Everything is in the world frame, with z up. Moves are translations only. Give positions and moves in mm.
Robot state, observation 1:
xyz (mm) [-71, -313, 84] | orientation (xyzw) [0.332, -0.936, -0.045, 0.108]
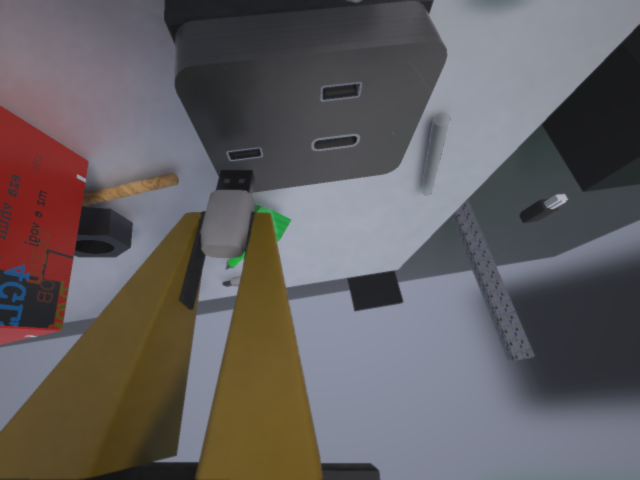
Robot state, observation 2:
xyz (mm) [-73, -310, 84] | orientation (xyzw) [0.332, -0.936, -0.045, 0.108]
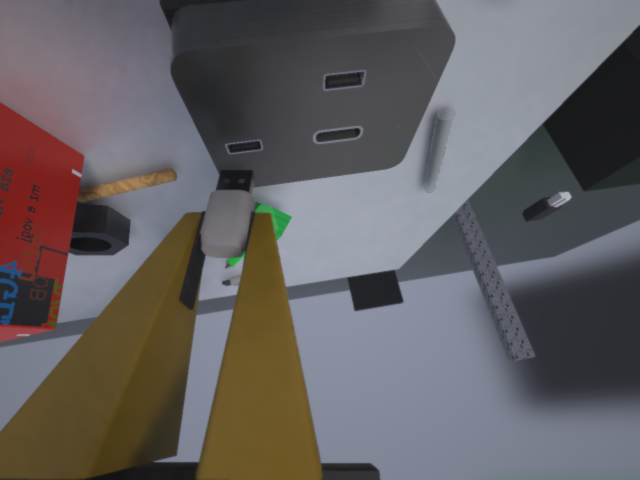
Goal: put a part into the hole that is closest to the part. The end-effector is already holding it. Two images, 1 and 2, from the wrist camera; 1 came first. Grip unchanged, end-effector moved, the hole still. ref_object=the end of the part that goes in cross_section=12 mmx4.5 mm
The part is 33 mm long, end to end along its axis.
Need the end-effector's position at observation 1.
[-71, -313, 84]
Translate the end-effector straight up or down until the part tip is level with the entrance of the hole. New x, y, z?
[-73, -310, 74]
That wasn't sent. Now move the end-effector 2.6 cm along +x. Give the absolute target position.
[-47, -310, 84]
